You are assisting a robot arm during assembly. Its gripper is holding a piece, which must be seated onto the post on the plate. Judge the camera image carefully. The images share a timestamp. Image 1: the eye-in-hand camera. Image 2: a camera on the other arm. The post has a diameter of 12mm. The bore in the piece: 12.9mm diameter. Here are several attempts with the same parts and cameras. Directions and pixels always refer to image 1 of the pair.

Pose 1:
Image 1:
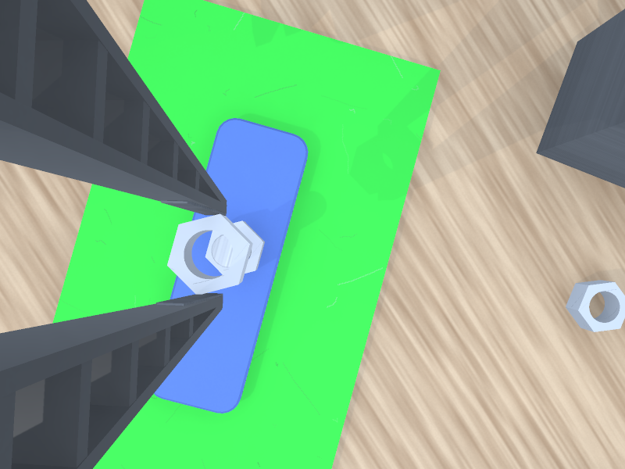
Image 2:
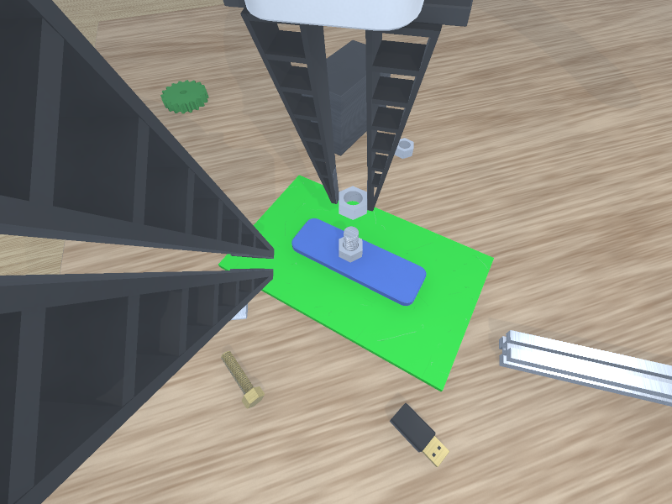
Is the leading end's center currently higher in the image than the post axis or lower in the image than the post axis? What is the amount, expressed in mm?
lower, 0.1 mm
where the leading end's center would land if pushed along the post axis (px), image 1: (227, 250)

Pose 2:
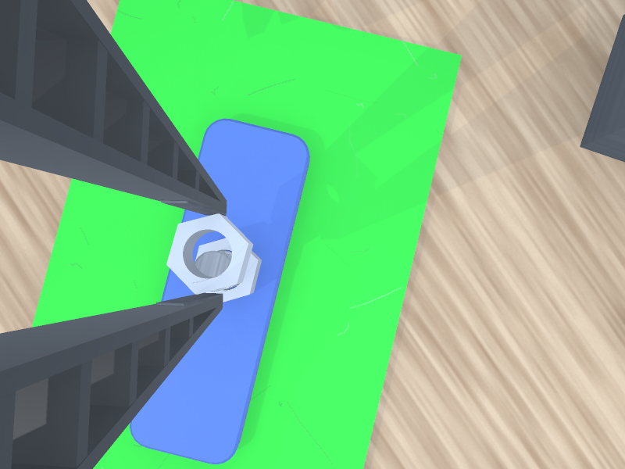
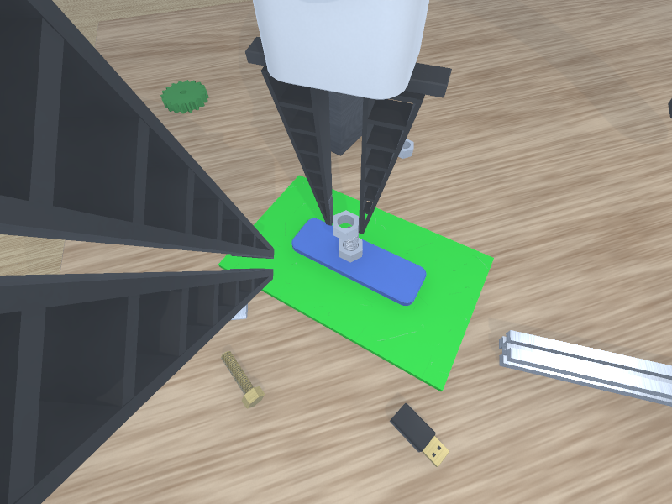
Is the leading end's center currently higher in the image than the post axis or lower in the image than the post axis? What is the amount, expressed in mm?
higher, 4.8 mm
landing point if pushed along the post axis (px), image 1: (215, 254)
